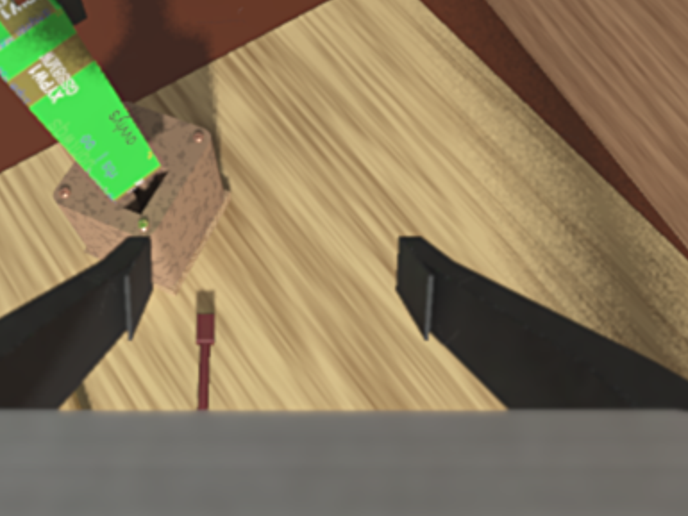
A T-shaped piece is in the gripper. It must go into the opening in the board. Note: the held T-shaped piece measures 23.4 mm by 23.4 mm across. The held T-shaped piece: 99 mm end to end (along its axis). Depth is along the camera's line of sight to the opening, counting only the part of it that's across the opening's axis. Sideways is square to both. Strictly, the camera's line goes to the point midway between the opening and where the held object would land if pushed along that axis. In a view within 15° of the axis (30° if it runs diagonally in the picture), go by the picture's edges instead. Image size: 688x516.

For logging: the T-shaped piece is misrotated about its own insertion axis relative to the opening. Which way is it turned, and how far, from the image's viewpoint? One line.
clockwise 27 degrees
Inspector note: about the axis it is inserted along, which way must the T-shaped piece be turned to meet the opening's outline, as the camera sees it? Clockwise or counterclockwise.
counterclockwise
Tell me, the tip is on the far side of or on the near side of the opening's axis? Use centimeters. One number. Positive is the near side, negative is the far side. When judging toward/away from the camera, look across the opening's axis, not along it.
-0.02
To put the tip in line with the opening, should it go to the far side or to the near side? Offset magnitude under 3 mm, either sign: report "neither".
neither
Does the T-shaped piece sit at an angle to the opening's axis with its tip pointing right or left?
Right
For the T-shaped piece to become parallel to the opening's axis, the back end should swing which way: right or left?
Right
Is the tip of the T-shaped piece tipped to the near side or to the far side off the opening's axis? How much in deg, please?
Far side, 6 degrees
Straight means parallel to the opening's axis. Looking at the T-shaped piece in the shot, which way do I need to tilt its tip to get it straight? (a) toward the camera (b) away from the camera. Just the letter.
a
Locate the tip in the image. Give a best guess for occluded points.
(123, 166)
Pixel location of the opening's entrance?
(131, 182)
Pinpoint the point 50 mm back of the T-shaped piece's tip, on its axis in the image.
(74, 101)
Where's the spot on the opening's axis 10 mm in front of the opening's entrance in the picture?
(125, 169)
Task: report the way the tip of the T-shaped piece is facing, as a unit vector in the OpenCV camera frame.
[0.14, 0.36, 0.92]
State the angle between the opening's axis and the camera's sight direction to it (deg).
35 degrees
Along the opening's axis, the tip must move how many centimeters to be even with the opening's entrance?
1.26 cm
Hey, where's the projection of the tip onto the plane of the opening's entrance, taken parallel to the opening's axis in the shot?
(130, 182)
